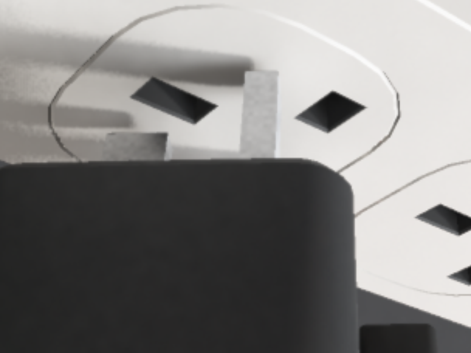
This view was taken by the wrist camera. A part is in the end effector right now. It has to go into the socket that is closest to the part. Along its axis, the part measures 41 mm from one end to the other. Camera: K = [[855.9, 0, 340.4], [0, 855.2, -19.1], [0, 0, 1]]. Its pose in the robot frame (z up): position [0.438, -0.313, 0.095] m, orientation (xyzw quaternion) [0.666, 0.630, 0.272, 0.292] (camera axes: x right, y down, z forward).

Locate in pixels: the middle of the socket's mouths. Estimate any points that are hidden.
(222, 122)
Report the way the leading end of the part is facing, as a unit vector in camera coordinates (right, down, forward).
[-0.02, -0.70, 0.71]
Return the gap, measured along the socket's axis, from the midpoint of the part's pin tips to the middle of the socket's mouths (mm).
2.0 mm
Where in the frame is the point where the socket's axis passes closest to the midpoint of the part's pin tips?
(221, 135)
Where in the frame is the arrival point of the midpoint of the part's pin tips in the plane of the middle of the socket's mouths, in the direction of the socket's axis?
(199, 124)
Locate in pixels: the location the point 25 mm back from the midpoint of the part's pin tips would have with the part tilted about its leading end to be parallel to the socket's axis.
(171, 328)
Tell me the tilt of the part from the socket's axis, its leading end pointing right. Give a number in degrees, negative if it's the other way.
-1
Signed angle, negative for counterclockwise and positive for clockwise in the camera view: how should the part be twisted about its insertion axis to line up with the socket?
40°
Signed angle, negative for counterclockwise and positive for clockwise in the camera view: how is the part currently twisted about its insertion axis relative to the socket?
-40°
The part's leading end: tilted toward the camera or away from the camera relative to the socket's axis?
away
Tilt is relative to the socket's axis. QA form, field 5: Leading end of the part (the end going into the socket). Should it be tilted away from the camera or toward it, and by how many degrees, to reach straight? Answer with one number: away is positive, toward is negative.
-3°
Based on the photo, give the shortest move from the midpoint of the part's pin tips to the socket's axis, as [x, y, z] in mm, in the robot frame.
[-0.3, 3.2, 0.0]
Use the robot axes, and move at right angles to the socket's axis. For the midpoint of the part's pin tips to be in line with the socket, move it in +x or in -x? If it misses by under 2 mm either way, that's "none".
none
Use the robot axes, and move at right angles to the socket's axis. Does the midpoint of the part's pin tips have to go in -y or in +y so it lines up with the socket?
+y
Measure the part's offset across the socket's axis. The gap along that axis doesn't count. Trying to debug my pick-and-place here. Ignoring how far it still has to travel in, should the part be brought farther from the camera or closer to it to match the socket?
Closer
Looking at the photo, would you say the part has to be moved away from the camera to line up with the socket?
No
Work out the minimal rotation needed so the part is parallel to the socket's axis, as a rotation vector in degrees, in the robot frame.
[1, 2, 0]
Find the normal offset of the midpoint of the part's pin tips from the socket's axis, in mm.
3.2 mm
